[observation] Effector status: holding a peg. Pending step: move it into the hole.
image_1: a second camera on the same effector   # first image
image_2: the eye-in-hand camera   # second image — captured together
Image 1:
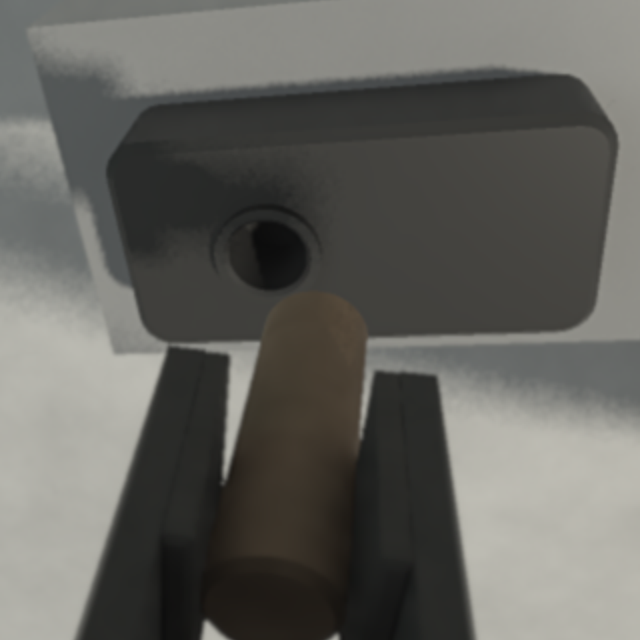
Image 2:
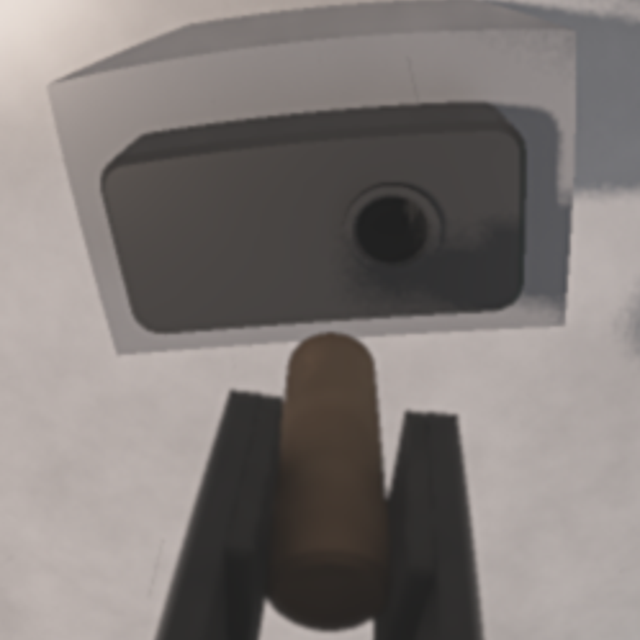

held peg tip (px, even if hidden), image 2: [331, 367]
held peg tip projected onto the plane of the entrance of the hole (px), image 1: [329, 215]
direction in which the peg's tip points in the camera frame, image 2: [0.02, -0.58, 0.82]
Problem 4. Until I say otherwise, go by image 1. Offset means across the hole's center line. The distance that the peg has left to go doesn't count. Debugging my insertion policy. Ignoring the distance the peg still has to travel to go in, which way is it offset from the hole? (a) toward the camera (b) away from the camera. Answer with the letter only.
a
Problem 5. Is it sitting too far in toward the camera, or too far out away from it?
Too far in toward the camera
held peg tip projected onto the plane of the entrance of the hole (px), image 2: [337, 272]
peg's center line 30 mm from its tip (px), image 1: [283, 527]
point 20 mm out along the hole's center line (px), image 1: [250, 332]
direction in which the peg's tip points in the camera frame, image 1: [0.14, -0.59, 0.80]
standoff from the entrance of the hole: 30.2 mm
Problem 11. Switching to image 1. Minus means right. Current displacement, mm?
-7.9 mm
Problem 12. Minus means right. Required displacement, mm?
7.9 mm
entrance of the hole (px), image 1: [267, 258]
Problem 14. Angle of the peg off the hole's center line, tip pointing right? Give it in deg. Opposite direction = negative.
2
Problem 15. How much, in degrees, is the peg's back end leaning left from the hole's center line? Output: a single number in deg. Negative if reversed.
2
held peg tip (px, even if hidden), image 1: [316, 331]
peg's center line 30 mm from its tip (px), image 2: [330, 529]
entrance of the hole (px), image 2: [392, 231]
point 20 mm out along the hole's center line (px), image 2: [398, 283]
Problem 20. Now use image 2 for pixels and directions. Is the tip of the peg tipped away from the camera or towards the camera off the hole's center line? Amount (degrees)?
0°
